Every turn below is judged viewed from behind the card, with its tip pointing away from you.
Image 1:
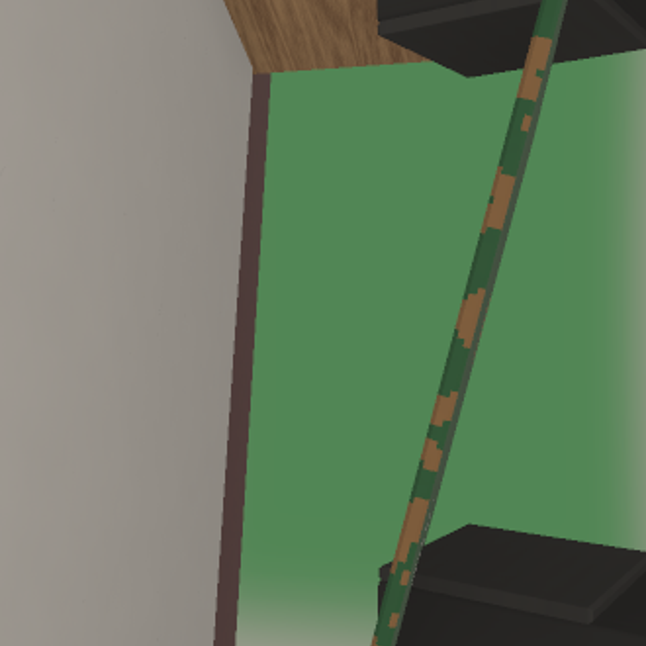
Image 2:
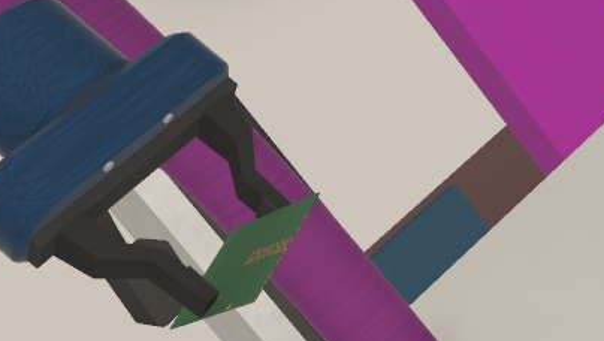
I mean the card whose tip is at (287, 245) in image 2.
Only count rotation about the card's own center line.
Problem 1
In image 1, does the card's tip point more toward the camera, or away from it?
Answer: away
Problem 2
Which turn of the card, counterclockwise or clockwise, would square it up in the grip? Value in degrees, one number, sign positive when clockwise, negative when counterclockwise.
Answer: -15
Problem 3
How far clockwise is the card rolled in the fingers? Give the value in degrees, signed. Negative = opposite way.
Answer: +15
